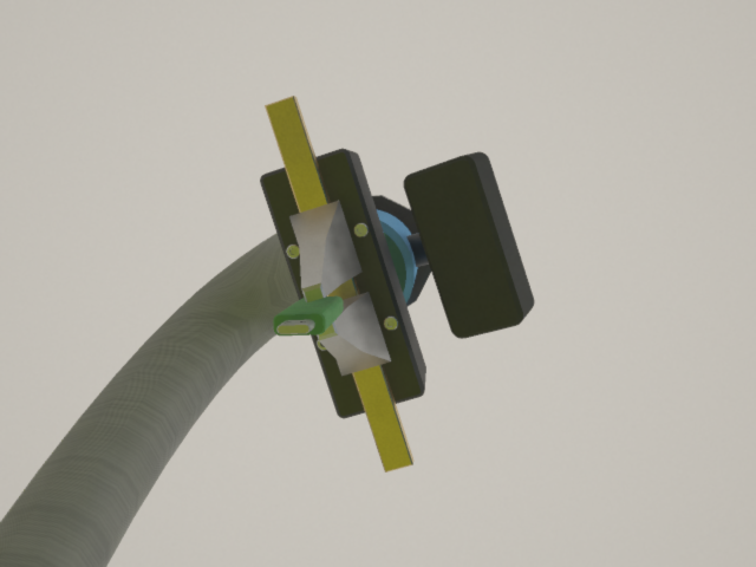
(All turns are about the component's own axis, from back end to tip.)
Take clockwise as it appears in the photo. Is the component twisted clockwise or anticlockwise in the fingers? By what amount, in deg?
Clockwise, 15°
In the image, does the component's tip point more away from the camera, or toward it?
Toward
